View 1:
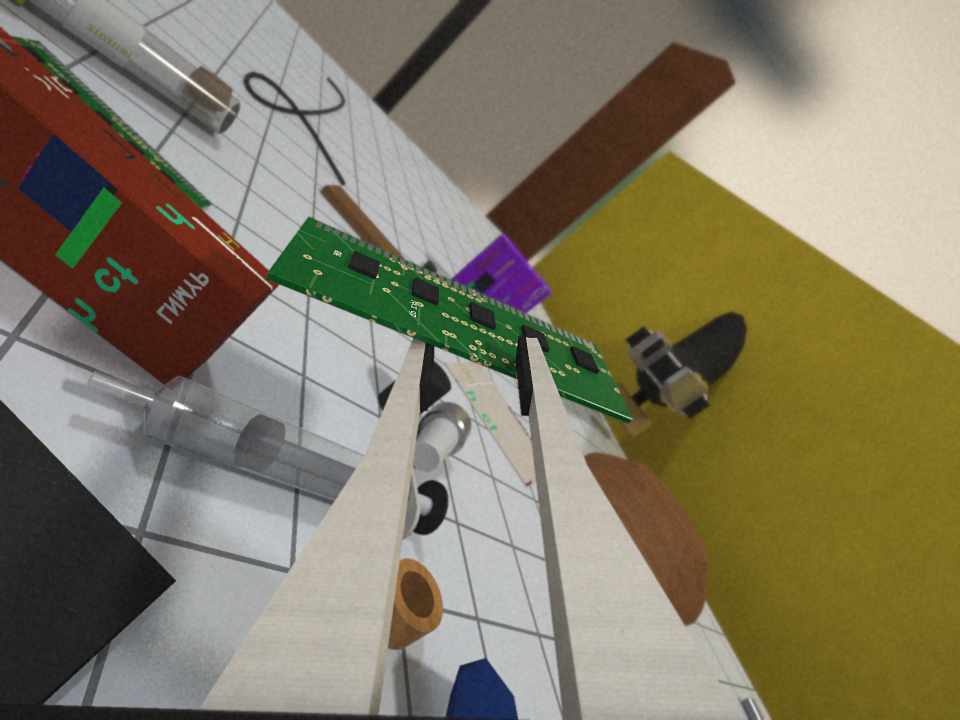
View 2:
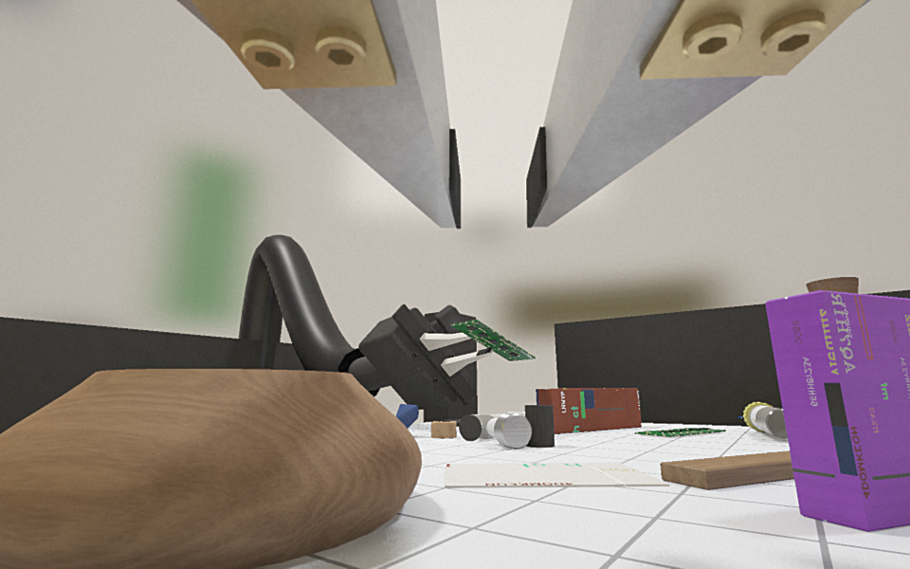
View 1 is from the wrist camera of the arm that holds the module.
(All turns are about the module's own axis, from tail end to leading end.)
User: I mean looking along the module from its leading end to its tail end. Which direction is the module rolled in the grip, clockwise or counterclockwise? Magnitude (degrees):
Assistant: Counterclockwise, 24.0°

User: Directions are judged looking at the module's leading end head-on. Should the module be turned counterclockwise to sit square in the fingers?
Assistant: No
